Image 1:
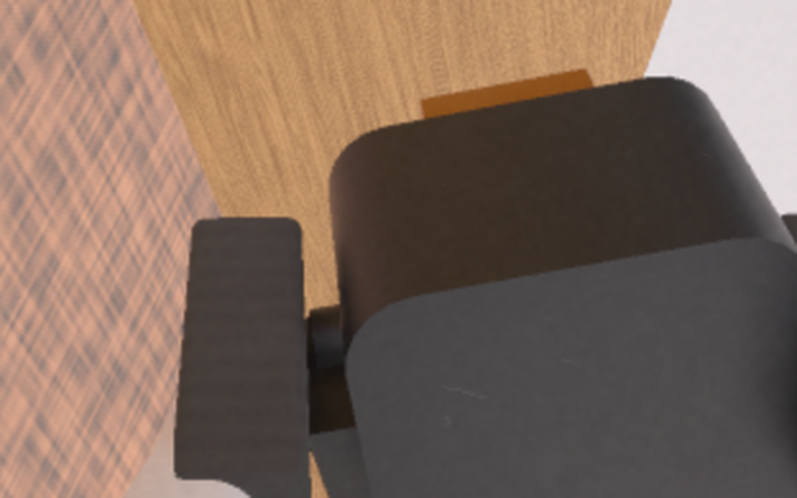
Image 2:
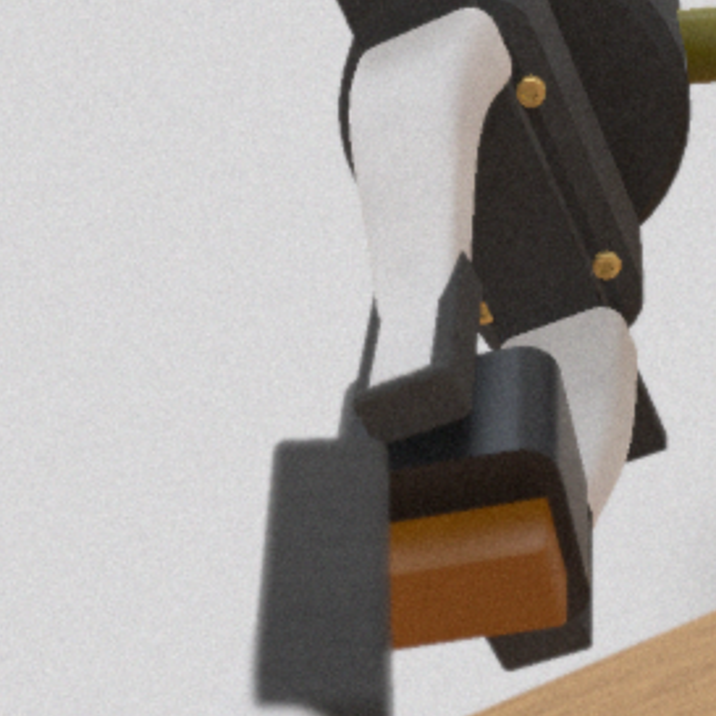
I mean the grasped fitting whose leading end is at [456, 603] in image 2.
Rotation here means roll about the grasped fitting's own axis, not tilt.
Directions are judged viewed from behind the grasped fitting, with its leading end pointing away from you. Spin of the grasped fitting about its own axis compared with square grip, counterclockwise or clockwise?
counterclockwise
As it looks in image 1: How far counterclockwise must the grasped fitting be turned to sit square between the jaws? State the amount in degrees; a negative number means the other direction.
-11
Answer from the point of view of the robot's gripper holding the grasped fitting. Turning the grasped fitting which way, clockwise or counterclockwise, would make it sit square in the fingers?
clockwise
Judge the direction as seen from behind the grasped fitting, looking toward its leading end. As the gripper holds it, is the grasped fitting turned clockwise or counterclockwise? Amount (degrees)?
11 deg counterclockwise
